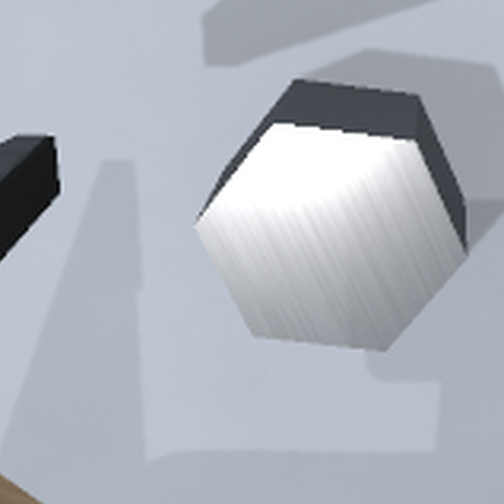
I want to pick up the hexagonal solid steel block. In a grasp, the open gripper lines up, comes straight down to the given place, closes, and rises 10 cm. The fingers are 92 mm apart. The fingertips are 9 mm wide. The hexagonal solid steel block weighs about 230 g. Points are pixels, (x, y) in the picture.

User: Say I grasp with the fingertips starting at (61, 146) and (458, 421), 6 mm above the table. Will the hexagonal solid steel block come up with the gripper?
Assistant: No.
